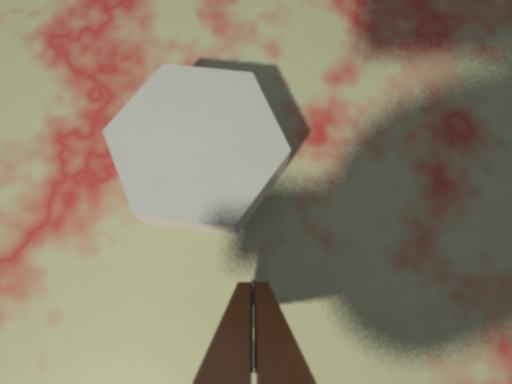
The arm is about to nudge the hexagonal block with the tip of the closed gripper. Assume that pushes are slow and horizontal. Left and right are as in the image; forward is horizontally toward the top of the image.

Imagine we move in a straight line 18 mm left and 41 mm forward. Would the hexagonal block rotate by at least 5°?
No

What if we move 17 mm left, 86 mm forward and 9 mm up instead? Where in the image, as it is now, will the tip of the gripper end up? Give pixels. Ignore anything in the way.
(207, 54)

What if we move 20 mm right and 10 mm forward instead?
(313, 267)
